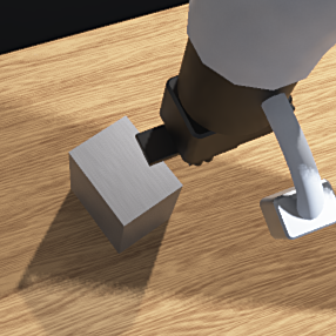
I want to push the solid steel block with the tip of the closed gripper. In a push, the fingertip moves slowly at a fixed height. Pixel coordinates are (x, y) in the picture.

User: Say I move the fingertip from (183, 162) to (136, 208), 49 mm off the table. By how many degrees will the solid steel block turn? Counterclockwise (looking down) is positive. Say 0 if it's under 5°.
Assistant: -45
